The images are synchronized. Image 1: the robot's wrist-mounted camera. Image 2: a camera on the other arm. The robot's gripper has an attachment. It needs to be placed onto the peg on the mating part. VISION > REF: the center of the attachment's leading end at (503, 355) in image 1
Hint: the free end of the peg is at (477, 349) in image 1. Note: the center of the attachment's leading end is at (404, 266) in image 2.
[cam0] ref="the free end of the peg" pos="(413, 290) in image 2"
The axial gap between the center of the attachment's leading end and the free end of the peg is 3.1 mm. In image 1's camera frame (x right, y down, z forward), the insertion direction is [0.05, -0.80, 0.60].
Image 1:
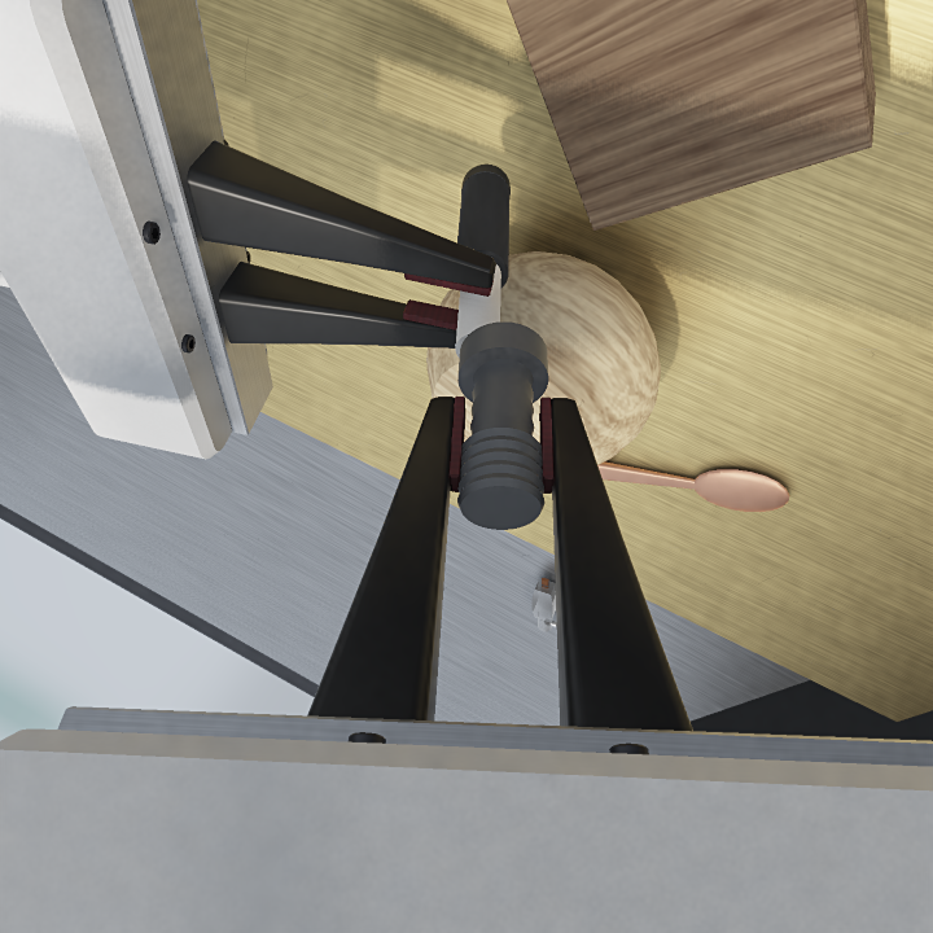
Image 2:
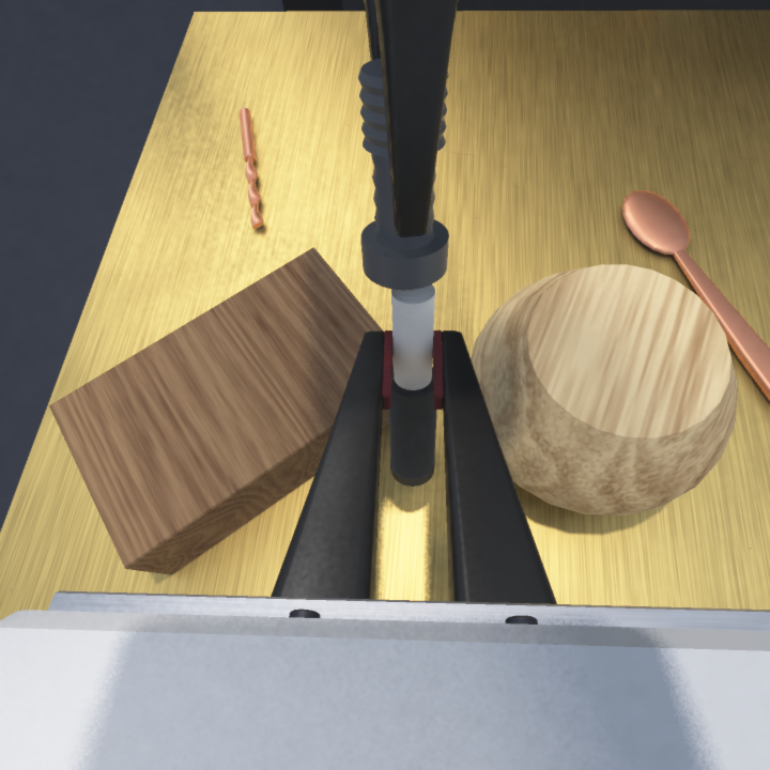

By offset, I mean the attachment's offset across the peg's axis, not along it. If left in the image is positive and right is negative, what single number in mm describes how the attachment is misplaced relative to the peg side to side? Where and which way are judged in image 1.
-6 mm
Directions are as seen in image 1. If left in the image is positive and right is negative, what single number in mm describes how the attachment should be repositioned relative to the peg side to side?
+6 mm
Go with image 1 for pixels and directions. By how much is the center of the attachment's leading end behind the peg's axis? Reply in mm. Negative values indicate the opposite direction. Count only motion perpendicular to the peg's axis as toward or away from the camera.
-1
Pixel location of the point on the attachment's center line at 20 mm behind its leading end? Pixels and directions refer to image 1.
(502, 416)
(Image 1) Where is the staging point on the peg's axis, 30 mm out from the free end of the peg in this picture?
(472, 443)
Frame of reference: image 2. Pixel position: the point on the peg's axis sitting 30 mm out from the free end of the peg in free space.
(413, 171)
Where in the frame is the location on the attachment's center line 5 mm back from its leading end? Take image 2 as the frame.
(404, 248)
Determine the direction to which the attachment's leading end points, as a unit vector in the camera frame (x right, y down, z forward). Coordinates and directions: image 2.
[0.04, 0.70, 0.71]
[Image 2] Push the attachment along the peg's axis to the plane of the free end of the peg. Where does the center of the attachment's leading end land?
(405, 276)
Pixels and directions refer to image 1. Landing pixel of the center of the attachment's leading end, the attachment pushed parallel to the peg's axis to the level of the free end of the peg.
(503, 346)
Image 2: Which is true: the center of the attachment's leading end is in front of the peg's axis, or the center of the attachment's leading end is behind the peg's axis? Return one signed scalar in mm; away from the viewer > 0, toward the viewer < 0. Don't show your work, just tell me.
+6
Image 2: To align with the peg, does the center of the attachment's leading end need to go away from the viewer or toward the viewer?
toward
